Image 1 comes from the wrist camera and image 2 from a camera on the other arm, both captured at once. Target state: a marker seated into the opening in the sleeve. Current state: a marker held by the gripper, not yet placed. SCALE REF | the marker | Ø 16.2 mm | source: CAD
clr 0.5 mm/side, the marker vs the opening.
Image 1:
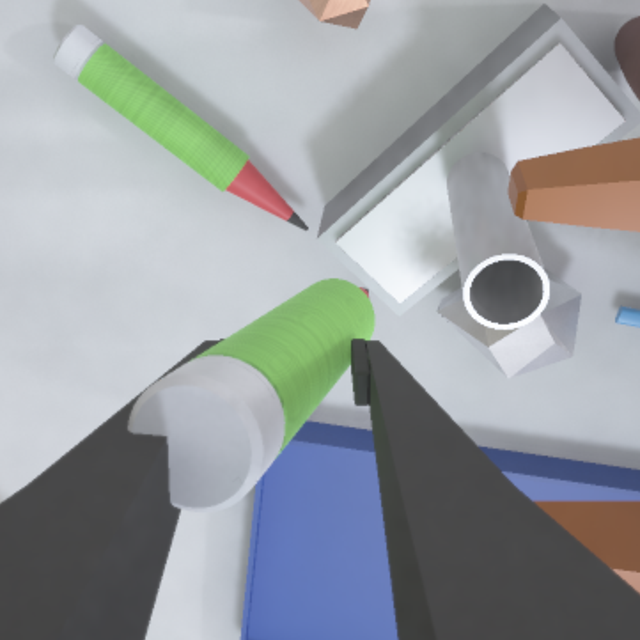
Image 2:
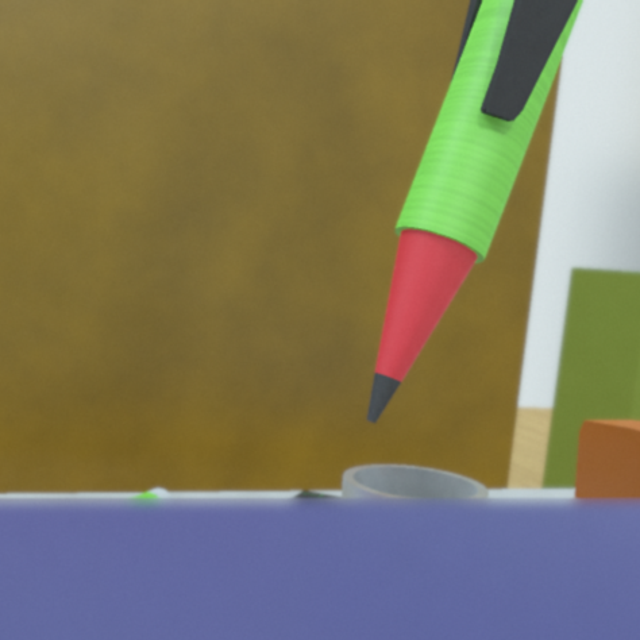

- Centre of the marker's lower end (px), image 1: (365, 291)
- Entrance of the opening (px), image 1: (506, 292)
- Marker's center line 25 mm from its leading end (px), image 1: (343, 311)
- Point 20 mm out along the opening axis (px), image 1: (517, 335)
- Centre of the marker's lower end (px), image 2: (371, 421)
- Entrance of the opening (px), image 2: (414, 482)
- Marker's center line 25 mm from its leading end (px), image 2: (422, 288)
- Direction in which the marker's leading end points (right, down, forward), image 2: [-0.36, 0.93, 0.00]
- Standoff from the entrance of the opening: 1.9 mm
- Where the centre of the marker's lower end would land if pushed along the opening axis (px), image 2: (369, 432)
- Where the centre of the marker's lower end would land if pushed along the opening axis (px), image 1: (365, 288)

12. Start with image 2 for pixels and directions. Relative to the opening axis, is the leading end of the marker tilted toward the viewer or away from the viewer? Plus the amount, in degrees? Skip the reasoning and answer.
13° toward

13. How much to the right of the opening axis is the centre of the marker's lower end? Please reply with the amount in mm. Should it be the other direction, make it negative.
-7.6

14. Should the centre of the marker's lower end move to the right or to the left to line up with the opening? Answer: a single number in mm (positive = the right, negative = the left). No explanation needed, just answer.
7.6

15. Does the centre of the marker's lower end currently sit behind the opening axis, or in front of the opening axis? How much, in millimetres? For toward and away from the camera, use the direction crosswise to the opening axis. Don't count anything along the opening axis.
32.3 mm behind

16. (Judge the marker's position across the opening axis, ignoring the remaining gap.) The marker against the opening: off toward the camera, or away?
away

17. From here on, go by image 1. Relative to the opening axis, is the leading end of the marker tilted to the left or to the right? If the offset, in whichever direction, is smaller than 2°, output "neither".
Right

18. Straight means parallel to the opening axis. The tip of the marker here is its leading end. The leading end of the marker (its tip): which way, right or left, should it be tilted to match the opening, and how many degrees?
Left, 6°
